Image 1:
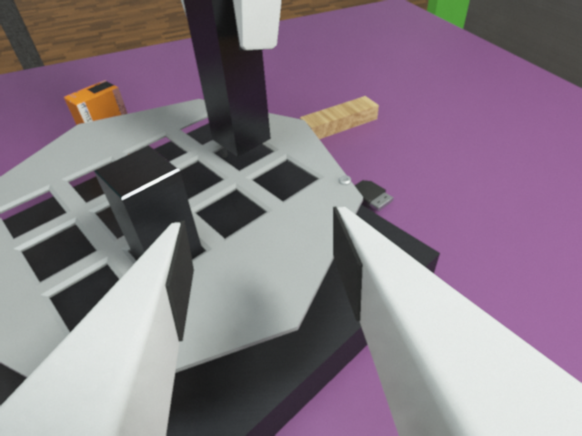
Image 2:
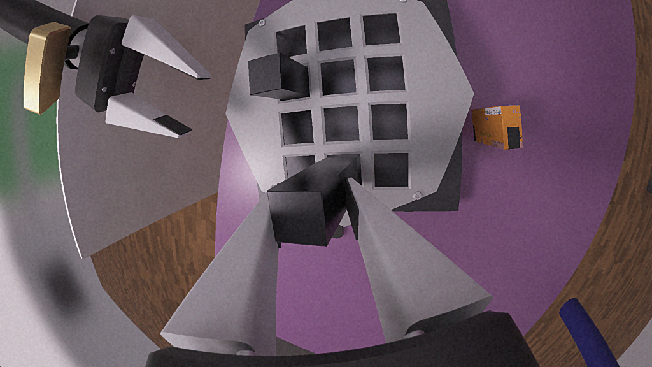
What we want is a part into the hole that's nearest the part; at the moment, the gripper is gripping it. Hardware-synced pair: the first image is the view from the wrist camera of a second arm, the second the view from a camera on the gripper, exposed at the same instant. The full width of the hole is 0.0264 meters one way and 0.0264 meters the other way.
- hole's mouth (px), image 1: [243, 149]
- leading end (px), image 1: [241, 140]
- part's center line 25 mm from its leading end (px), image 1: [235, 100]
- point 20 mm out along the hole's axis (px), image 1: [238, 120]
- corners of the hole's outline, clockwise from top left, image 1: [211, 150], [246, 132], [274, 149], [238, 169]
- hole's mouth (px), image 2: [344, 171]
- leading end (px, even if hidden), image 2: [341, 172]
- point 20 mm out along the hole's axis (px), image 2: [338, 177]
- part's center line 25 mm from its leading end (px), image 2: [333, 181]
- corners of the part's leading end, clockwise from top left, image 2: [326, 158], [356, 157], [357, 187], [328, 187]
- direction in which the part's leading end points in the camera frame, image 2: [0.26, -0.25, 0.93]
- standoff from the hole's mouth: 7.2 mm
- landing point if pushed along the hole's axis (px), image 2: [343, 171]
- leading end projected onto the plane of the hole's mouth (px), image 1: [243, 150]
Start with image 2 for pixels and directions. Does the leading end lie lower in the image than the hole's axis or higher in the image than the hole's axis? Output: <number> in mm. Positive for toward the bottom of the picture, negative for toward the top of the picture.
-0.1
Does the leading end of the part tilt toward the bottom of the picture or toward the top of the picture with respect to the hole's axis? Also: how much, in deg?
0°
